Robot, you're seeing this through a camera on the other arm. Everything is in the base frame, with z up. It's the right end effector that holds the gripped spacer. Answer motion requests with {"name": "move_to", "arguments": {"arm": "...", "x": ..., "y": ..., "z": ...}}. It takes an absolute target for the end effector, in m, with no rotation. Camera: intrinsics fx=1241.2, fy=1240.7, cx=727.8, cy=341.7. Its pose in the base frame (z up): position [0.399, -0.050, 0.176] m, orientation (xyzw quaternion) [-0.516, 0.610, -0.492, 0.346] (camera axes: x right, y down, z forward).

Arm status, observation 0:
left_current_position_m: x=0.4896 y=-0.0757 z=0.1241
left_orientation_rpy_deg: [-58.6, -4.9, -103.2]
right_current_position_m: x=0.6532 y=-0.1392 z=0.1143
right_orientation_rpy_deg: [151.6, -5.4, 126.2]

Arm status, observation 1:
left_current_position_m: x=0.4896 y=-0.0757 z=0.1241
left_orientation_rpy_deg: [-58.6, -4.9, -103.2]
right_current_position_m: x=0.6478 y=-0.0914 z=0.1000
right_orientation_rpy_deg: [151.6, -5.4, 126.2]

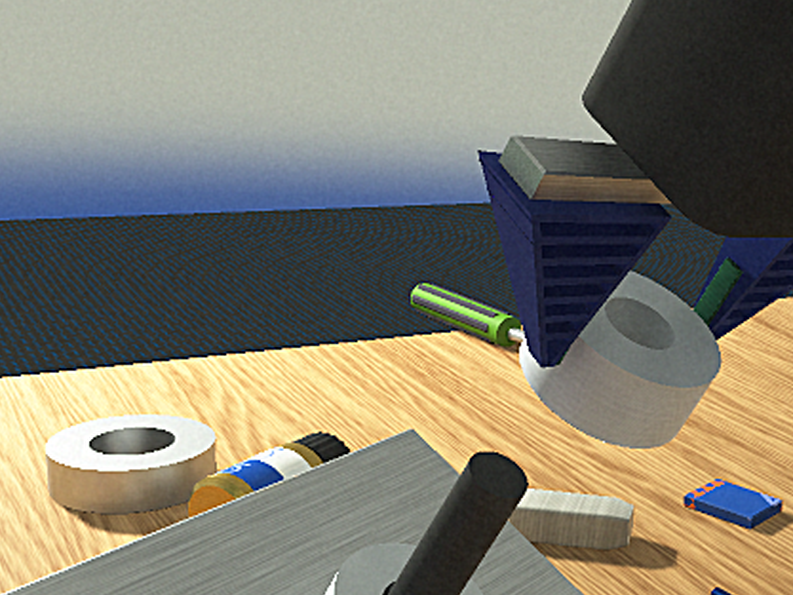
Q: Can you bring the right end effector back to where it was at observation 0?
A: {"name": "move_to", "arguments": {"arm": "right", "x": 0.6532, "y": -0.1392, "z": 0.1143}}

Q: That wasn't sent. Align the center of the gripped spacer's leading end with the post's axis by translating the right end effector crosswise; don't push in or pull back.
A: {"name": "move_to", "arguments": {"arm": "right", "x": 0.6394, "y": -0.0799, "z": 0.1020}}
